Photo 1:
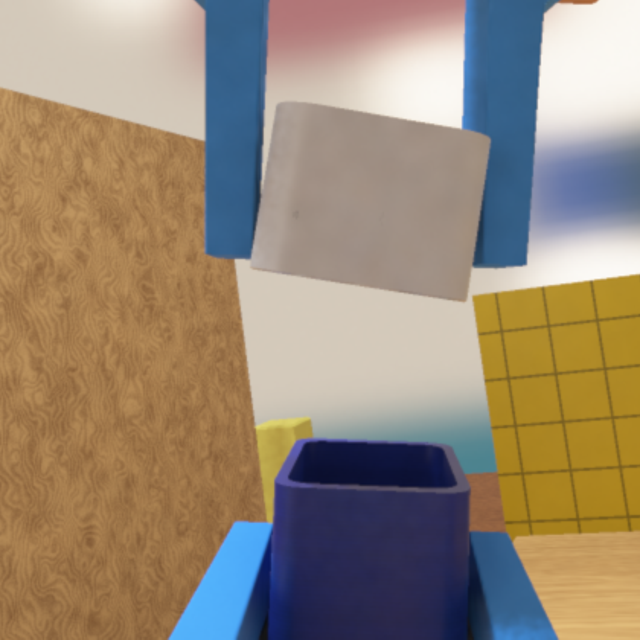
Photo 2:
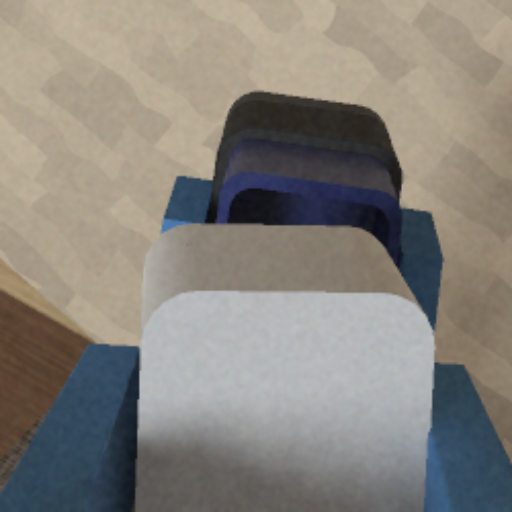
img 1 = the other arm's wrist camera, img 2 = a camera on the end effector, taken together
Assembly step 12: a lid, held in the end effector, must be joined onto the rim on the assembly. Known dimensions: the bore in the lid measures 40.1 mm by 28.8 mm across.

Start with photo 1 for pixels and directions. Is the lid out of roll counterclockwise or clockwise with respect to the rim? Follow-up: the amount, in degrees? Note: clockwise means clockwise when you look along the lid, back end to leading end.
5.4° counterclockwise
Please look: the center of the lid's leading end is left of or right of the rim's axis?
left
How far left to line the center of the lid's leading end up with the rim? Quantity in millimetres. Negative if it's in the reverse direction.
-4.4
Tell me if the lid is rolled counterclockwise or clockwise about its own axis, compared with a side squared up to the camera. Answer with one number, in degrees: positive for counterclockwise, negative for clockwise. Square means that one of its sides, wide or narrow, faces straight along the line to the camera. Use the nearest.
3.6
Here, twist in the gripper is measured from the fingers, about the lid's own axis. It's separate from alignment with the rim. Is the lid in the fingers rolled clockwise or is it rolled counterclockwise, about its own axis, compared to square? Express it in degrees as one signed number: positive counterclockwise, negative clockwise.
-0.1
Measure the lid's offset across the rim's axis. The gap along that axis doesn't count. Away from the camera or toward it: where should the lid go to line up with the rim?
Away from it
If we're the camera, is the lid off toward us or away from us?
toward us
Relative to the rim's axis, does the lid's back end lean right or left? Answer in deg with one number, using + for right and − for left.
6.9
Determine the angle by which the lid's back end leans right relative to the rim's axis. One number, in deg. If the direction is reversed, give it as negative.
6.9
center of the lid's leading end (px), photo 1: (352, 284)
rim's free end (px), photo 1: (373, 461)
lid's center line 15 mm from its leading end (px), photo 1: (366, 194)
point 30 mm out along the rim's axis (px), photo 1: (379, 276)
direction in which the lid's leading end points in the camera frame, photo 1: [-0.15, 0.99, -0.06]
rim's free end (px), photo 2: (297, 306)
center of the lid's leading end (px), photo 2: (262, 387)
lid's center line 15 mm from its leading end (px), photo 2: (274, 444)
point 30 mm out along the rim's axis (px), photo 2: (297, 389)
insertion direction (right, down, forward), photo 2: [0.04, -0.05, 1.00]
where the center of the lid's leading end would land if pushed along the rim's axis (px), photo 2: (267, 309)
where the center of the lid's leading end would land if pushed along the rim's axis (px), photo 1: (345, 461)
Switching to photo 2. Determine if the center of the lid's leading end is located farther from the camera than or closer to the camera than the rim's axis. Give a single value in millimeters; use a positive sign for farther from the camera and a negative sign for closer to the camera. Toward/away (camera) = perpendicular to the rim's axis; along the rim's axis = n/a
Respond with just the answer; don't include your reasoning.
0.6
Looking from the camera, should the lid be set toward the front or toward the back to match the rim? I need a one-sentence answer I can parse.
It should be set toward the front.
